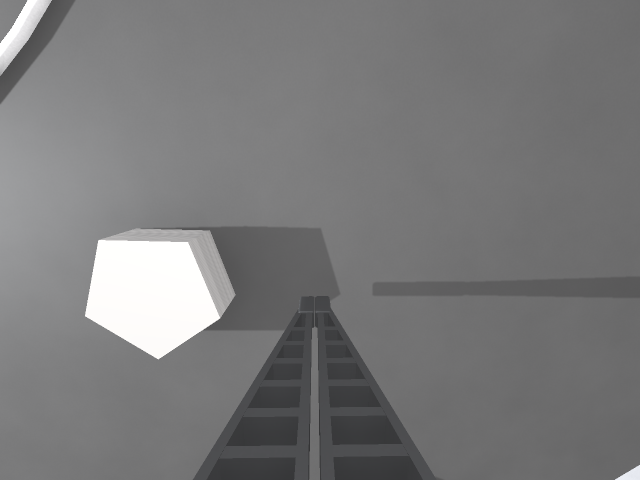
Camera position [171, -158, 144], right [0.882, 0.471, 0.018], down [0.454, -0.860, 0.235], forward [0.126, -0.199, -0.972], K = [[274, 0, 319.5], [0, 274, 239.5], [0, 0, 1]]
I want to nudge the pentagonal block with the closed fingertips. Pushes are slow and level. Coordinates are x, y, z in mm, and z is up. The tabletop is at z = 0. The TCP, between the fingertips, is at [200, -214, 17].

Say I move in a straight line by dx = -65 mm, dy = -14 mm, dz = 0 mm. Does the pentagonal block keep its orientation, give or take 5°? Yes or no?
No

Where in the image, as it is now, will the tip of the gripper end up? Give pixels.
[182, 268]

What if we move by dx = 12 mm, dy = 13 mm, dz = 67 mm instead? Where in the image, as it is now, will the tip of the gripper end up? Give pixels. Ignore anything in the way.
[379, 398]
